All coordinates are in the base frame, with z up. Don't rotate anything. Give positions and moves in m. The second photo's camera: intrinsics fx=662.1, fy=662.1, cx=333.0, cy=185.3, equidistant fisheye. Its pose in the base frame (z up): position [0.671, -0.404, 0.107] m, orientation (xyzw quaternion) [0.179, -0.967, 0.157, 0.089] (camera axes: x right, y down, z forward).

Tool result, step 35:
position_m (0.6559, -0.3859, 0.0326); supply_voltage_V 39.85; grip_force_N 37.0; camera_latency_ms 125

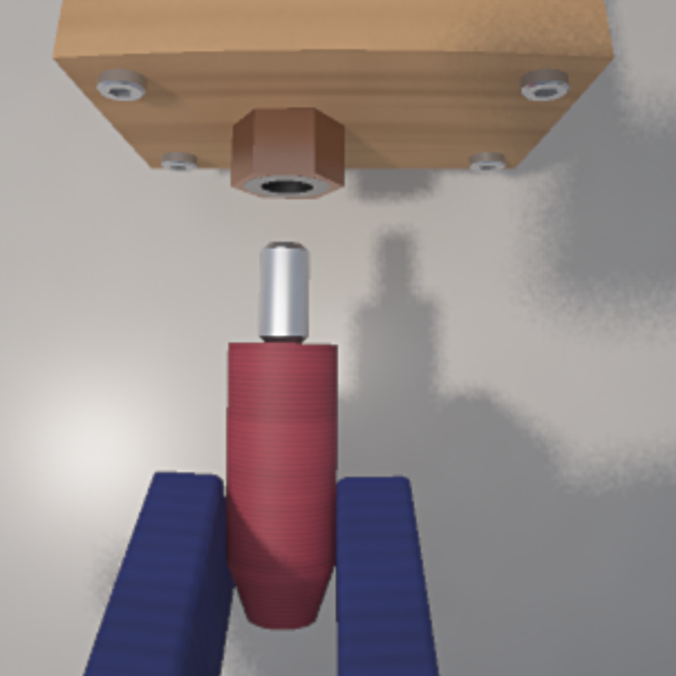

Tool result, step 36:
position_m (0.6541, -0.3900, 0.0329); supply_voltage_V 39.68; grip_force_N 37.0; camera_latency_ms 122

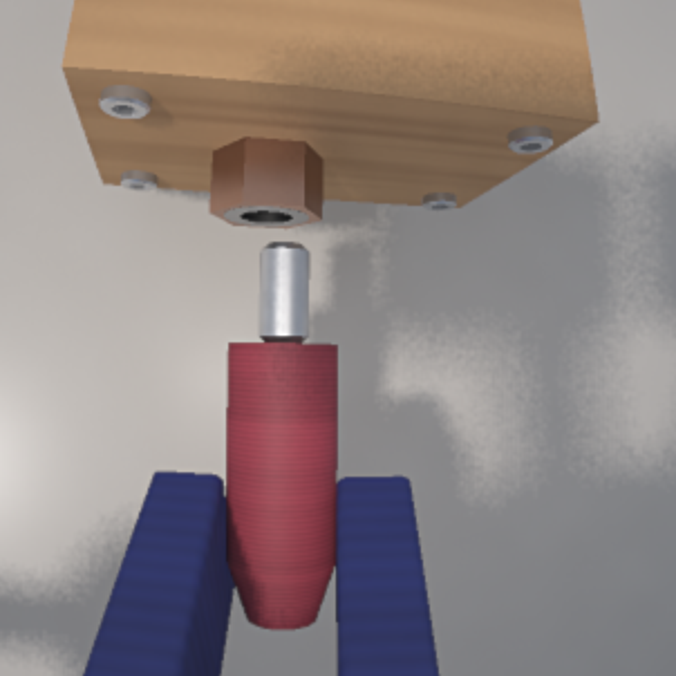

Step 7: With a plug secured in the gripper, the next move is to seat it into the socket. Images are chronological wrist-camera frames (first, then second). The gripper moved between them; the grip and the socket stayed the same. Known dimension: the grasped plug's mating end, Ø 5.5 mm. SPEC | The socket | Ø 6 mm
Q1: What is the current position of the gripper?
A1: (0.6541, -0.3900, 0.0329)
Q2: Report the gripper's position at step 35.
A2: (0.6559, -0.3859, 0.0326)
